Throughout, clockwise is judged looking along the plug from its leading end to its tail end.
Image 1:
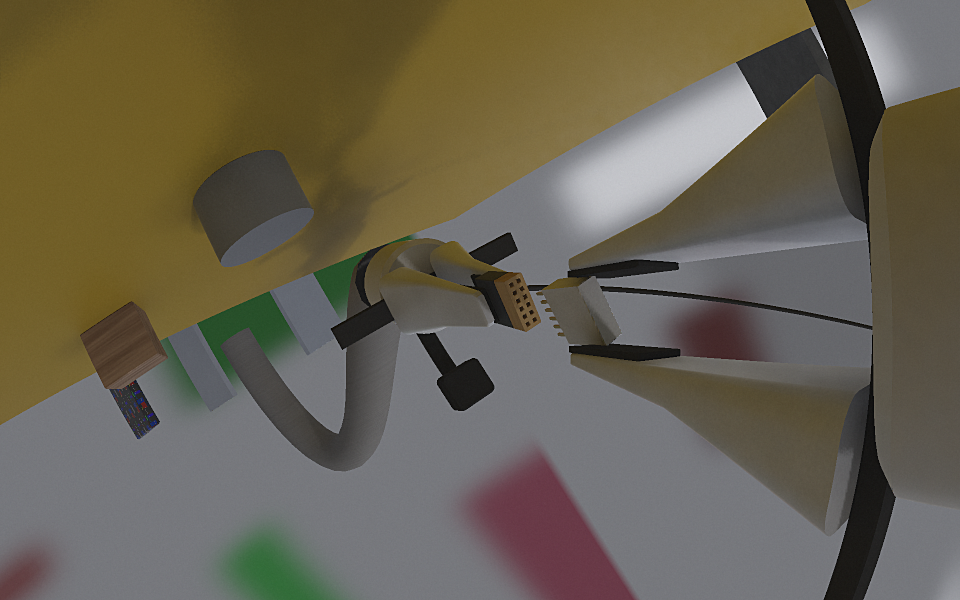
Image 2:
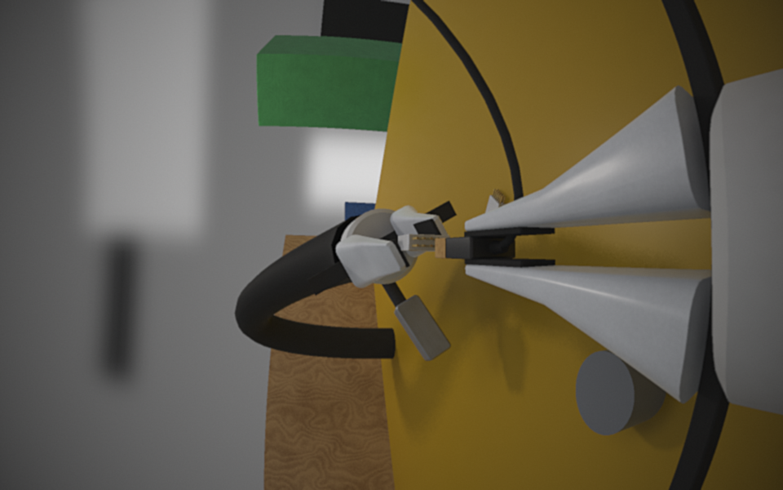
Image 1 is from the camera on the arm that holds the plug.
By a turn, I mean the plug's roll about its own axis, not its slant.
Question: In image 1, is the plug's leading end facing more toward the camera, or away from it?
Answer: Away
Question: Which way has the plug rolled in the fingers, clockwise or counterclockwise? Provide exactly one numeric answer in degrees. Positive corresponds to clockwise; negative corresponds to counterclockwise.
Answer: +30
